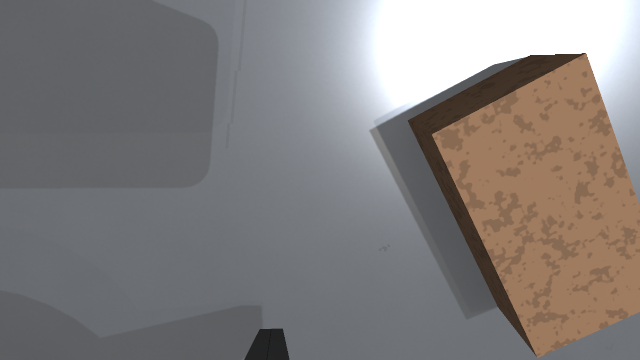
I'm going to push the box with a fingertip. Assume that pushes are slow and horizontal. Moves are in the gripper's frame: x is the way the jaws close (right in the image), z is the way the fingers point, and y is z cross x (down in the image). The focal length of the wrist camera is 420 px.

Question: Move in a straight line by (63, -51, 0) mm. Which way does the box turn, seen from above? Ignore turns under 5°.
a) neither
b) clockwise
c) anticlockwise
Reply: b
